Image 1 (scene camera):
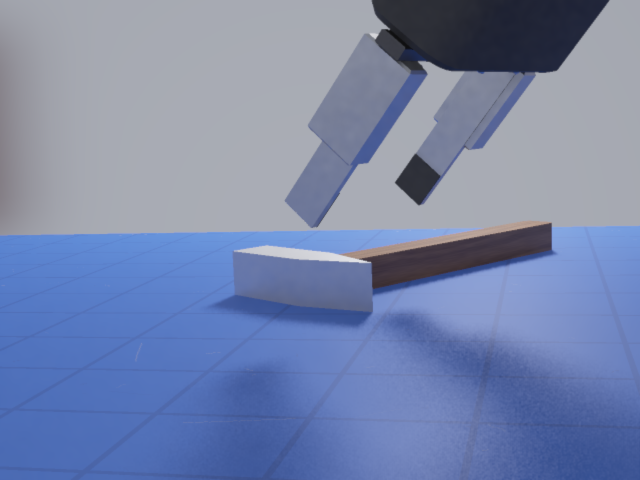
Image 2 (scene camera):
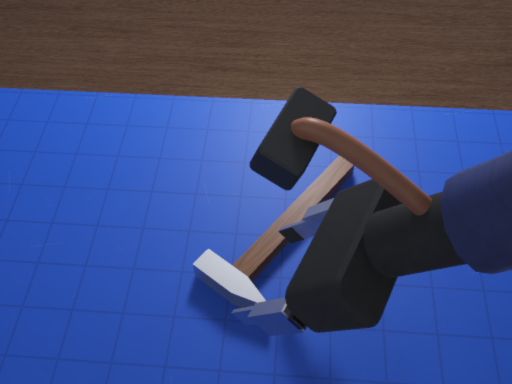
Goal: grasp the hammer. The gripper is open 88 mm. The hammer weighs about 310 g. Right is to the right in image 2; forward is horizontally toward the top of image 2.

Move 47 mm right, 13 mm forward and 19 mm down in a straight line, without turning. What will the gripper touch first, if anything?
Nothing
